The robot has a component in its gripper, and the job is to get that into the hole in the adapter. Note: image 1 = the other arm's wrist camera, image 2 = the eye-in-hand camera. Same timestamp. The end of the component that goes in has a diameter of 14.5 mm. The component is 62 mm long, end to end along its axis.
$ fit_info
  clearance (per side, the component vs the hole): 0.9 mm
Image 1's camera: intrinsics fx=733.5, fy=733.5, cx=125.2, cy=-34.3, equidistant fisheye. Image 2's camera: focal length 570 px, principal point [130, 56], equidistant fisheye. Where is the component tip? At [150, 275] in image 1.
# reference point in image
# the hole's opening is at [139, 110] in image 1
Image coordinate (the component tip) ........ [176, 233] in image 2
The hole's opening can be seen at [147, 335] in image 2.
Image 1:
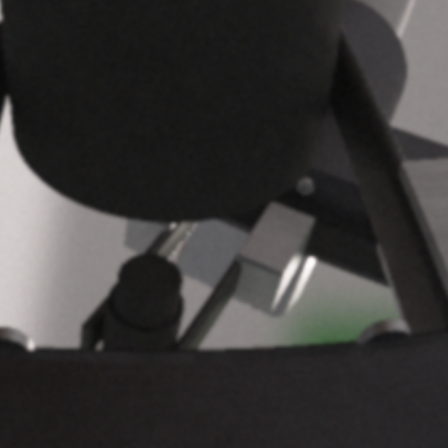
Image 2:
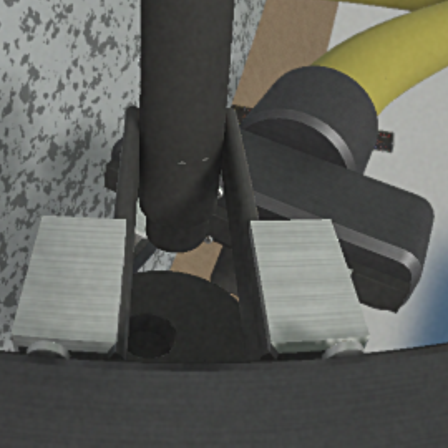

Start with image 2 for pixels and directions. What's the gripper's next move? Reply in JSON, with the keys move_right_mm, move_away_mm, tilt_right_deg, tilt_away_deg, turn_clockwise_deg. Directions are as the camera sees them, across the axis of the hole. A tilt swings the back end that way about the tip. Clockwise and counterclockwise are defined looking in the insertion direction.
{"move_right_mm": -2.8, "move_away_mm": 1.1, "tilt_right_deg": 5, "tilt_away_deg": -2, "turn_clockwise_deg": 0}
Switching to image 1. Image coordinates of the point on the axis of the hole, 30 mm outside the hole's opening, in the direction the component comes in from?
[137, 226]
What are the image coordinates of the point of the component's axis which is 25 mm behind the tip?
[139, 341]
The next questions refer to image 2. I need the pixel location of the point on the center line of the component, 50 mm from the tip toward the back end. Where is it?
[186, 37]
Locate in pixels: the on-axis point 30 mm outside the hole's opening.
[158, 269]
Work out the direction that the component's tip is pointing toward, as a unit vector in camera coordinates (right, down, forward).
[0.00, 0.91, 0.41]
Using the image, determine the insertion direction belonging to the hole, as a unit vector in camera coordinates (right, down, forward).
[-0.07, 0.89, 0.46]
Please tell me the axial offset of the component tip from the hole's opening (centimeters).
4.53 cm
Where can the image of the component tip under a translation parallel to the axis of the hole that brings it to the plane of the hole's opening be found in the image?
[156, 339]
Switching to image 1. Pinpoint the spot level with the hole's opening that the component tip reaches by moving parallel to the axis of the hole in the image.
[155, 111]
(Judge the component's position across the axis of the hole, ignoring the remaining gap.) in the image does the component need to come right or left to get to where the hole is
left
